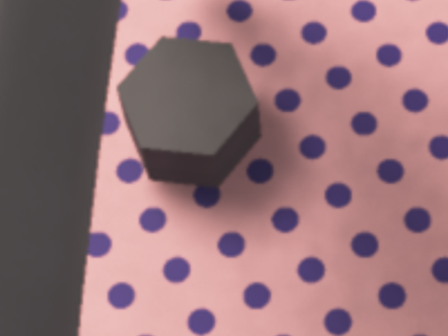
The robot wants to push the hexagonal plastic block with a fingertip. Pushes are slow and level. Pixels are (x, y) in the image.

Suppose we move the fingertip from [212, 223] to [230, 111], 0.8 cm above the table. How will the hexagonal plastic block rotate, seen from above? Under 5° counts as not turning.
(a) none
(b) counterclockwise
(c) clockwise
b
